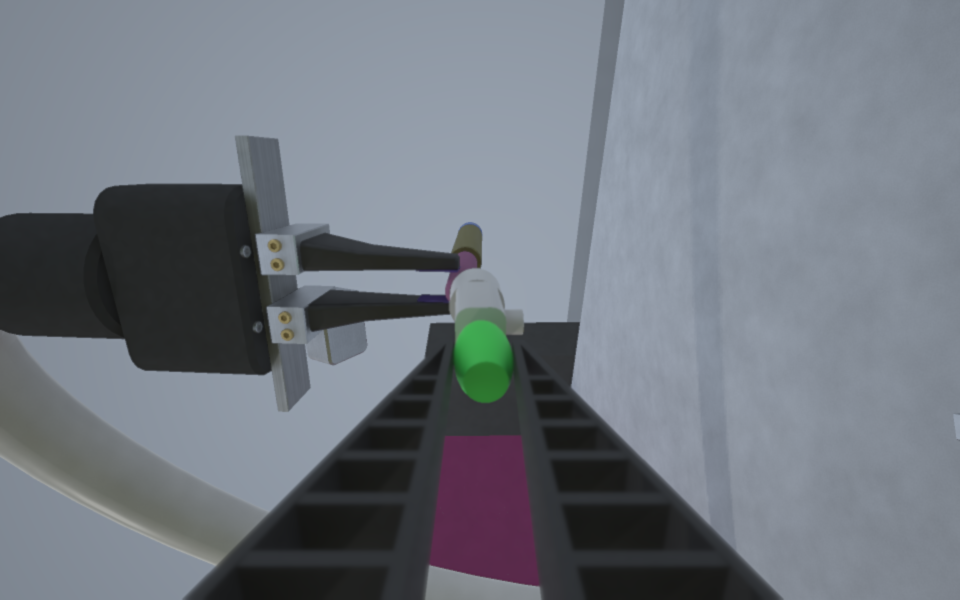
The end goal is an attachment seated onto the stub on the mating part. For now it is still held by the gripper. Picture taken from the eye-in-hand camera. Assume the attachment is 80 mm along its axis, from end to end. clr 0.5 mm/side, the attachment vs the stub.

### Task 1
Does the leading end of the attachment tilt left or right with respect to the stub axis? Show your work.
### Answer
Leading end at (475, 292)
50 mm back along its center line: (480, 337)
If it were straight, that would be at (473, 337)
The difference has a component of 7.7 px right
At about 3.16 px/mm, that's 7.7 / 3.16 = 2.4 mm
Its tail end leans asin(2.4 / 50) = 3° that way, so its leading end points left
Final answer: left
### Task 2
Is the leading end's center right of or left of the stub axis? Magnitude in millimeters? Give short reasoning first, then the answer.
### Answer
Leading end at (475, 292), stub at (459, 292)
Gap along the axis ≈ 0.7 mm
Pushed straight on, it lands at (475, 292)
Its miss has a component of 15.6 px right
Scale that way ≈ 2.35 px/mm
Offset = 15.6 / 2.35 = 6.6 mm
Final answer: right, 6.6 mm
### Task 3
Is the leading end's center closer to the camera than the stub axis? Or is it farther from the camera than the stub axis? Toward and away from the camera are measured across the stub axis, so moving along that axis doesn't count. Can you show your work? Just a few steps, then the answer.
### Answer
Leading end at (475, 292), stub at (459, 292)
Gap along the axis ≈ 0.7 mm
Pushed straight on, it lands at (475, 292)
Its miss has a component of 1.9 px closer to the camera
Scale that way ≈ 2.25 px/mm
Offset = 1.9 / 2.25 = 0.8 mm
Final answer: closer
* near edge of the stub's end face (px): (461, 282)
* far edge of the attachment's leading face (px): (472, 316)
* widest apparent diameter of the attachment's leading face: 50 px
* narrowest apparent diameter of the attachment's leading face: 48 px
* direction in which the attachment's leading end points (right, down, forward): [-0.05, -0.30, 0.95]
